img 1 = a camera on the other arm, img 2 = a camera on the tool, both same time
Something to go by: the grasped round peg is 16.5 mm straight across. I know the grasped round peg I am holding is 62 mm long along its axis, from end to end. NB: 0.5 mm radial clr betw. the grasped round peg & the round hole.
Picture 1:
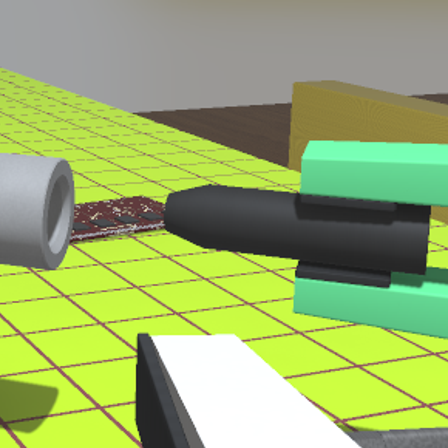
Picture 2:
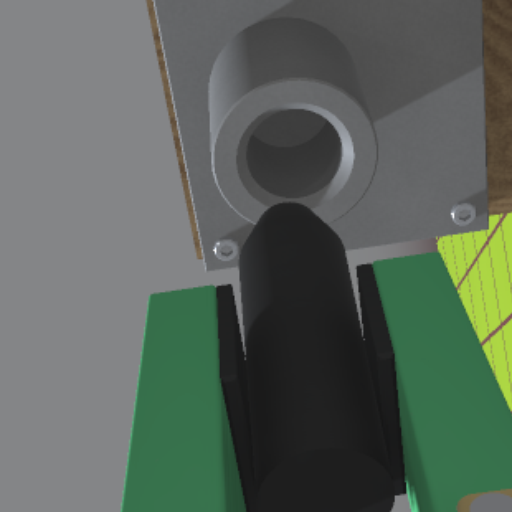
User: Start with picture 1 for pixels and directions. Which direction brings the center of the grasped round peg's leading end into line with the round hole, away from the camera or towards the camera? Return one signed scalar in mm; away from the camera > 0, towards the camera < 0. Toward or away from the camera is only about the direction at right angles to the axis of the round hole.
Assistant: -1.0
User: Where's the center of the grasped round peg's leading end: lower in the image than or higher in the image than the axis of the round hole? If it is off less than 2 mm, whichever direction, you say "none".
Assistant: Higher
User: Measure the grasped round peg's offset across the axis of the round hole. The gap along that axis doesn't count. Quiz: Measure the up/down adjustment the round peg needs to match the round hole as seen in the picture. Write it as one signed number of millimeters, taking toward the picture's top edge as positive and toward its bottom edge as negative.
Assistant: -3.5 mm
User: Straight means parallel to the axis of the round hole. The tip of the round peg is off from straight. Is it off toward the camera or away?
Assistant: away
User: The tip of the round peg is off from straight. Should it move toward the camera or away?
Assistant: toward
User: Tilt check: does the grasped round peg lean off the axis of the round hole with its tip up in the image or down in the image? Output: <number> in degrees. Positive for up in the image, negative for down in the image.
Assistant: 1
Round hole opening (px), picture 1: [59, 214]
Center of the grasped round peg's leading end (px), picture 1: [168, 212]
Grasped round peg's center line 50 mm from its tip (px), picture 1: [373, 234]
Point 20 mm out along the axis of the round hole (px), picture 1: [132, 221]
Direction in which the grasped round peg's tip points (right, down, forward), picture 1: [-0.91, -0.07, 0.40]
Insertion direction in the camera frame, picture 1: [-0.93, -0.07, 0.36]
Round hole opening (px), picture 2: [295, 159]
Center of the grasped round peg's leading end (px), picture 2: [287, 229]
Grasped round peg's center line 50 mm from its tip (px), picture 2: [316, 433]
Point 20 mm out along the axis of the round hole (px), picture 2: [304, 211]
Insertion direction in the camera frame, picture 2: [-0.05, -0.59, 0.80]
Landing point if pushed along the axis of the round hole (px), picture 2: [276, 151]
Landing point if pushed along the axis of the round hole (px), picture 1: [61, 201]
